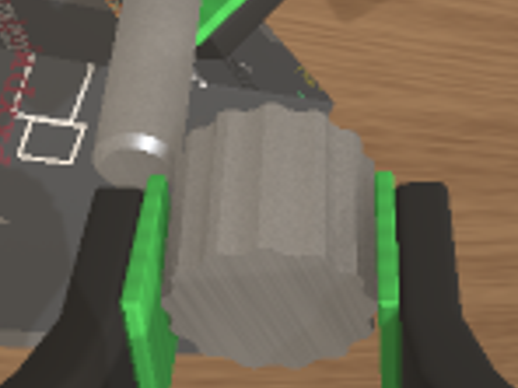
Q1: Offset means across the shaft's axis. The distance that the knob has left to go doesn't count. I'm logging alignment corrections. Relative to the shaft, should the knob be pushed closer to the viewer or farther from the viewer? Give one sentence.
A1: It should be pushed farther from the viewer.

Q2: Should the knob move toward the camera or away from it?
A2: away

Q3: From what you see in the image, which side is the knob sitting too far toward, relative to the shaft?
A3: The right

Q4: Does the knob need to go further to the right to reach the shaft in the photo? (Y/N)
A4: N

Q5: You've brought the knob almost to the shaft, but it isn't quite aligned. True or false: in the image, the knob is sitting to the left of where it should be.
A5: False
